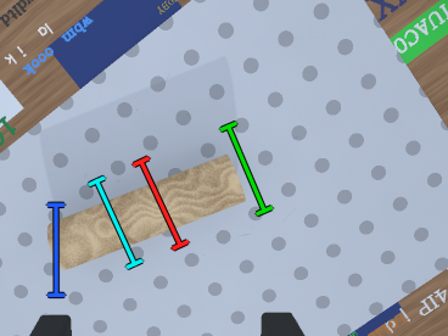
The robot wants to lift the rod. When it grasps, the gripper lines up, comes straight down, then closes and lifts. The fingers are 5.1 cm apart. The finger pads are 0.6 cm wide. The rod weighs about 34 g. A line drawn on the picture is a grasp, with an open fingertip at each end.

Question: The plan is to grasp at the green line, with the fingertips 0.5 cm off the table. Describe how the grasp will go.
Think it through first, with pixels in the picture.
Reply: Open fingertips: (228, 126) and (264, 210)
Way in: clear.
Between the pads: nothing. They close 0.4 cm to the side of it.
Answer: The fingers miss it, and close on air.
